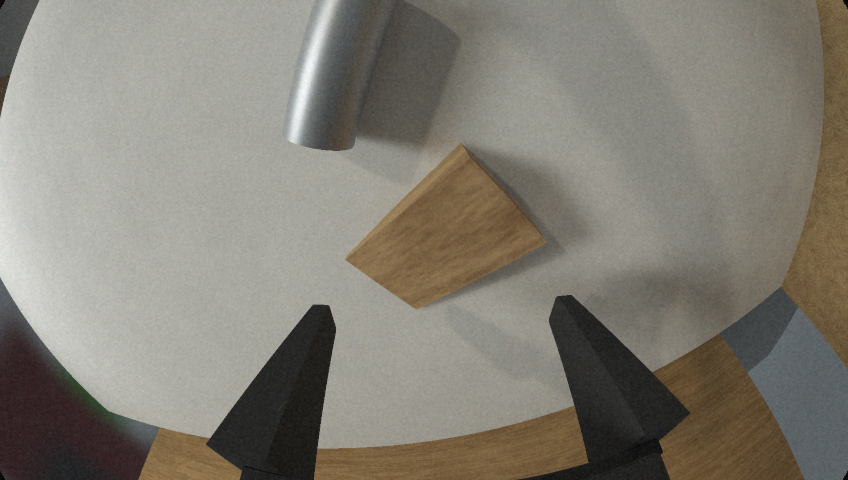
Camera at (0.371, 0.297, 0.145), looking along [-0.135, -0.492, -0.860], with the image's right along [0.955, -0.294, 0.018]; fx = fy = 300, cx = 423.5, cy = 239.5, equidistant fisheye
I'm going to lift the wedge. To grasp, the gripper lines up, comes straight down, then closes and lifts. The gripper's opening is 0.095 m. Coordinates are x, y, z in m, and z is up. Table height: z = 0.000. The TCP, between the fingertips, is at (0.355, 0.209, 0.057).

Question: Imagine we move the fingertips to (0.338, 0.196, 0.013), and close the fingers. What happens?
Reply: It slips out as the fingers close.

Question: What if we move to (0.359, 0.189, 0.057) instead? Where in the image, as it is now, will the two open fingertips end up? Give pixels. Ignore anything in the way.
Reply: (362, 344) and (561, 333)

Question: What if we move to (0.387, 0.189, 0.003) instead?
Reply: (419, 263) and (571, 256)

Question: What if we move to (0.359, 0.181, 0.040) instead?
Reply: (371, 329) and (549, 320)

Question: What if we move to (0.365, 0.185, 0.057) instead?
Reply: (377, 347) and (571, 334)

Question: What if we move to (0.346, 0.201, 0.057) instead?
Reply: (325, 332) and (534, 325)

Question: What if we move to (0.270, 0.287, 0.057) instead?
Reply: (127, 221) and (285, 205)

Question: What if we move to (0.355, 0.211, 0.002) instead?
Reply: (353, 245) and (518, 240)
